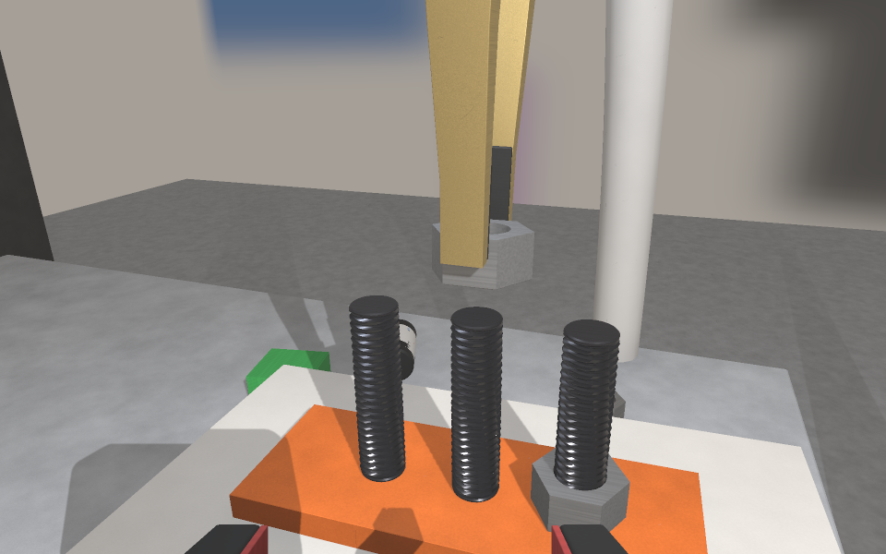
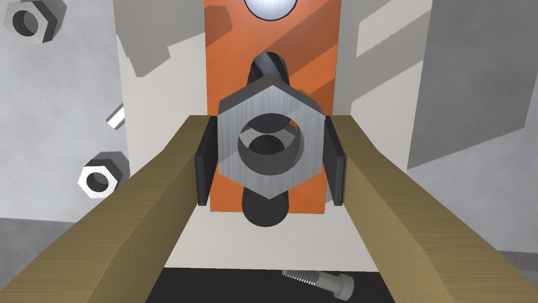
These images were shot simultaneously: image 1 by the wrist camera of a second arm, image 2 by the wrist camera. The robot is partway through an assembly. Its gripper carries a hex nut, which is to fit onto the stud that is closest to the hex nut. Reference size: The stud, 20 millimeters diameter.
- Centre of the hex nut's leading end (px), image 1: [480, 274]
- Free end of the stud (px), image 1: [476, 316]
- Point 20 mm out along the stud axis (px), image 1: [477, 265]
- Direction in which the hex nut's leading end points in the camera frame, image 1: [-0.01, 0.96, 0.29]
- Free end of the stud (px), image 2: [267, 109]
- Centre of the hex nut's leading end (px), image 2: [267, 127]
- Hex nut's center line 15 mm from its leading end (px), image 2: [270, 142]
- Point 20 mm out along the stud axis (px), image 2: [267, 126]
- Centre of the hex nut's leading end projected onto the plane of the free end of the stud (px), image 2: [267, 113]
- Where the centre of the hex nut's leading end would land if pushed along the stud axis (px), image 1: [480, 316]
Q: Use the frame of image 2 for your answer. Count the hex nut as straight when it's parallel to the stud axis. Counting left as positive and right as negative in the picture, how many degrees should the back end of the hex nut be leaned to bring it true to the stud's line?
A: 4°
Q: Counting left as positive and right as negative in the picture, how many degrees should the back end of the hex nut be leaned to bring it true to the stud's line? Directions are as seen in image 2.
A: 4°
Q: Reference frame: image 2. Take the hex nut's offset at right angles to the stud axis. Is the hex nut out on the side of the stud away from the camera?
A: Yes
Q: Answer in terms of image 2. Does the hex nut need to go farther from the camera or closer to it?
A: Closer to the camera, by 1.3 mm.
